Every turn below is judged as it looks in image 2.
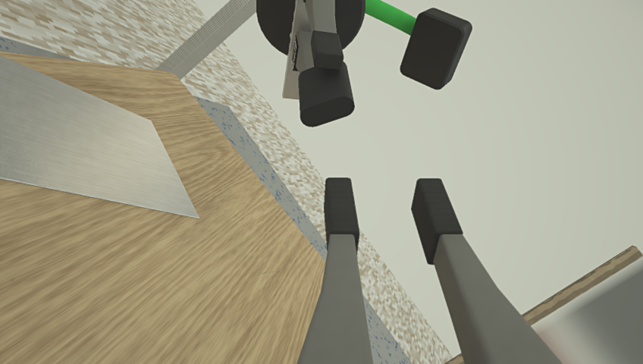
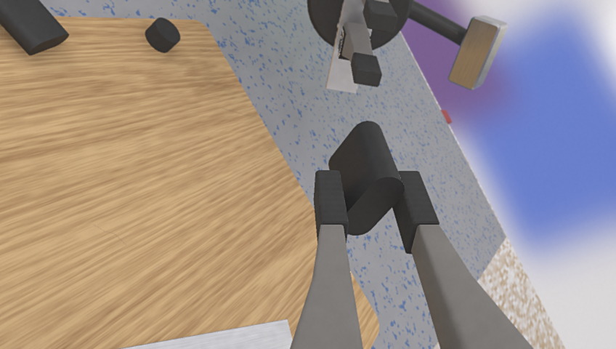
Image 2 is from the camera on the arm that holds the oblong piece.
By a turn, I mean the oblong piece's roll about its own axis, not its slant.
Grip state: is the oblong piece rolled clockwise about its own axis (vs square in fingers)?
yes
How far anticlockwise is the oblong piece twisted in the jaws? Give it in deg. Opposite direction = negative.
-30
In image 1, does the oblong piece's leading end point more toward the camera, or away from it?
toward
